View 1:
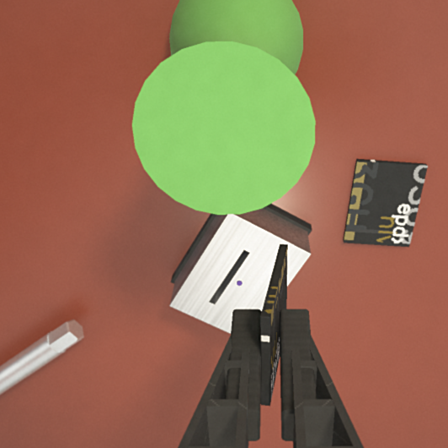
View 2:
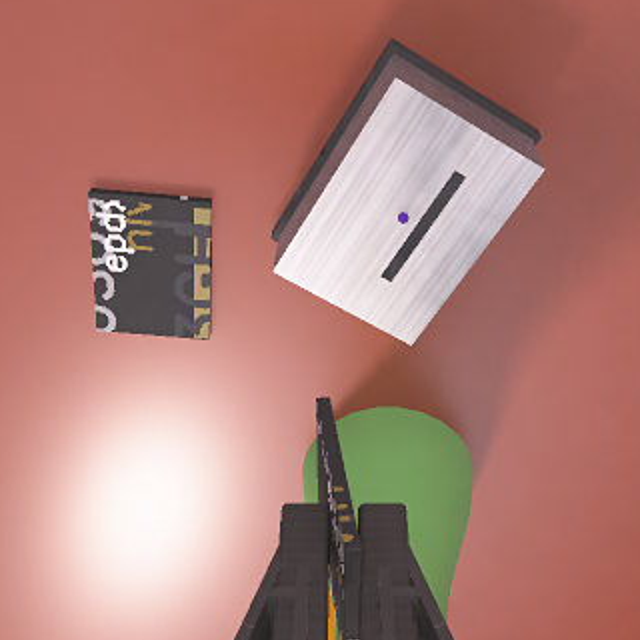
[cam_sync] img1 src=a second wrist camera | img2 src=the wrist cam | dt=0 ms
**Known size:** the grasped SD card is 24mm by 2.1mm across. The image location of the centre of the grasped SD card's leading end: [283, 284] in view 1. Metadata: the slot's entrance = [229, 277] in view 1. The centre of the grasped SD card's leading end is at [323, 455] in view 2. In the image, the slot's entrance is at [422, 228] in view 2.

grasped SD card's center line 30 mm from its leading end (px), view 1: [266, 357]
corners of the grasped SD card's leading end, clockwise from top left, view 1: [279, 243], [287, 243], [286, 322], [278, 321]
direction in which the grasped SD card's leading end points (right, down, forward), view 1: [0.14, -0.43, 0.89]
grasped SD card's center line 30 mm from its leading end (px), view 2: [350, 601]
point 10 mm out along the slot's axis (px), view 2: [424, 253]
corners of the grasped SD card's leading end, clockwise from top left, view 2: [315, 397], [329, 395], [330, 509], [317, 510]
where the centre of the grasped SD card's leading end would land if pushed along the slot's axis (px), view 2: [330, 336]
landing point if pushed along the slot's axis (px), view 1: [278, 217]
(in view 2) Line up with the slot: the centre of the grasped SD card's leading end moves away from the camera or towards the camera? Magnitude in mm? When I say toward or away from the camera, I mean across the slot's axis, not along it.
towards, 22 mm
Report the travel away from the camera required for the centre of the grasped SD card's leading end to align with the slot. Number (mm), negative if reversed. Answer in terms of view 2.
-22
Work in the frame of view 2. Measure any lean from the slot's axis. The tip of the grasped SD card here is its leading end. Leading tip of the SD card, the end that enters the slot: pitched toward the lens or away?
Toward the lens
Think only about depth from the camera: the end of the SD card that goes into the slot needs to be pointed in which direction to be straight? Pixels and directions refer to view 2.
Away from the camera
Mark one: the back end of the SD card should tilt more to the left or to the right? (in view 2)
left
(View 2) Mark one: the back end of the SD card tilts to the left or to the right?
right
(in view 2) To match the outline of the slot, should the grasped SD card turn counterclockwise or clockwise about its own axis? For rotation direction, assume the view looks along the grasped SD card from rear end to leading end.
clockwise
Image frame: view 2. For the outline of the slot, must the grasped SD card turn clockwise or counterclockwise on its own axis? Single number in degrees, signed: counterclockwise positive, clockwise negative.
-31
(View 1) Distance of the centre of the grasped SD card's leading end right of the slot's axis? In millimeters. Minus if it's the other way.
16
